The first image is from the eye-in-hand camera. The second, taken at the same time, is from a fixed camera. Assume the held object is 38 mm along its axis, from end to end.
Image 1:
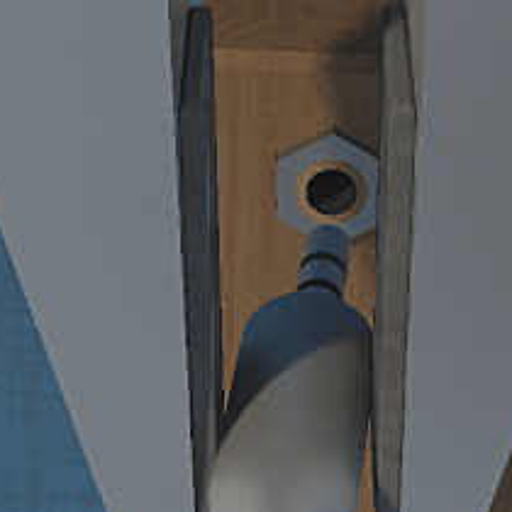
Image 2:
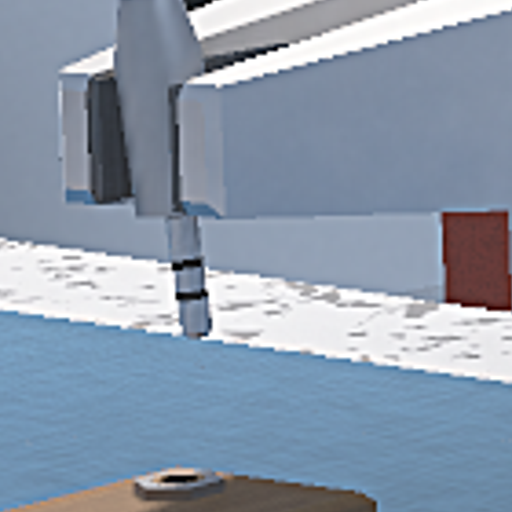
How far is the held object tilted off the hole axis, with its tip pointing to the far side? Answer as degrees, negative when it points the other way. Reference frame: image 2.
-2
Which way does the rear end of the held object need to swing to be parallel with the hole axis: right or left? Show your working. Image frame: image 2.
Tip at (197, 336)
30 mm back along its center line: (158, 64)
If it were straight, that would be at (182, 62)
The difference has a component of 23.4 px left
At about 9.23 px/mm, that's 23.4 / 9.23 = 2.5 mm
Its rear end leans asin(2.5 / 30) = 5° that way, so its tip points right
Final answer: right
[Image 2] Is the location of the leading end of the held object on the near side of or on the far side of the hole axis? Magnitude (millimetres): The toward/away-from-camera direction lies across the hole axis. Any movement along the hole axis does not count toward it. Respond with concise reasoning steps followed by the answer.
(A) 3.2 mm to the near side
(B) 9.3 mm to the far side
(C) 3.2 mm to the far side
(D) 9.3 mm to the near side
Image 2: tip at (197, 336), hole at (178, 479)
Image 1: tip at (328, 241), hole at (331, 192)
Let g be the gap along the axis, d the offset away from image 2's camera, and s the offset to the right in image 2
s ≈ 3.0 mm
In image 2 it looks 15.5 mm out along the axis: 0.98 g + 0.2 d = 15.5
In image 1 it looks 3.6 mm out along the axis: 0.49 g - 0.63 d - 0.6 s = 3.6
Solving: g = 15.2 mm, d = 3.2 mm
Final answer: C
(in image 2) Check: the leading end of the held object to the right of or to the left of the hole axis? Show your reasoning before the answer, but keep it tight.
Tip at (197, 336), hole at (178, 479)
Gap along the axis ≈ 15.1 mm
Pushed straight in, it lands at (205, 471)
Its miss has a component of 27.2 px right
Scale that way ≈ 9.08 px/mm
Offset = 27.2 / 9.08 = 3.0 mm
Final answer: right
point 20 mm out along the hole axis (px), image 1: (328, 327)
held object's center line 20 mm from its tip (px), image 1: (300, 401)
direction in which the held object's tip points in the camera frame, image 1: [0.11, -0.71, 0.70]
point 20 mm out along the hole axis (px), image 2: (168, 299)
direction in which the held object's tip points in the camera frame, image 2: [0.15, 0.96, 0.22]
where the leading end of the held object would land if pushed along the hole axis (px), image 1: (330, 142)
